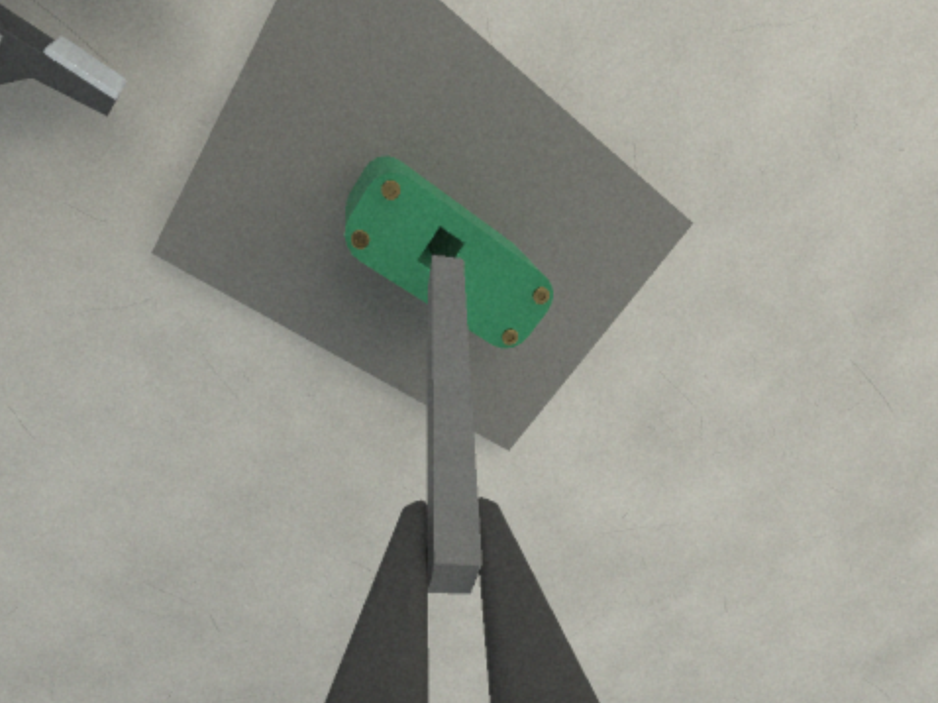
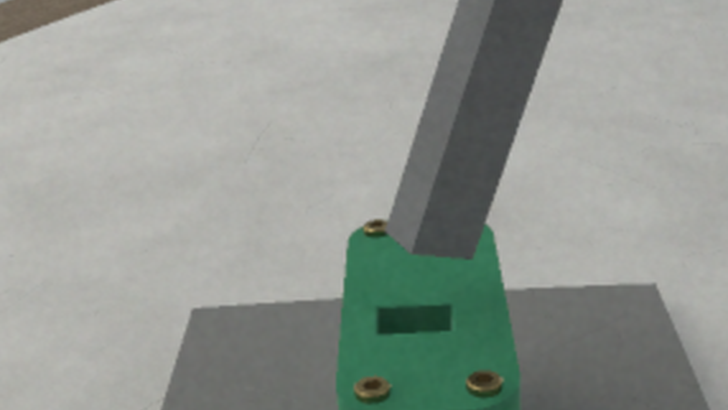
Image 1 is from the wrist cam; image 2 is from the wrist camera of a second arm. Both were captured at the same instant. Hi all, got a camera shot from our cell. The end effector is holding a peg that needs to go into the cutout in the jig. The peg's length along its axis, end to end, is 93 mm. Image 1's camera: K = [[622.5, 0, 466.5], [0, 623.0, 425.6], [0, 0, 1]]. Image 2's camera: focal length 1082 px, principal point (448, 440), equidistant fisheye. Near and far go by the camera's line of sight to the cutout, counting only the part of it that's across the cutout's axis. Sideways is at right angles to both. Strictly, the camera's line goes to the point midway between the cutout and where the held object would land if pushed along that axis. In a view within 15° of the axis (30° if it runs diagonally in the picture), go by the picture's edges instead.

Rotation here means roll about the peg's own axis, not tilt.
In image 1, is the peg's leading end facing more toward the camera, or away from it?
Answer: Away
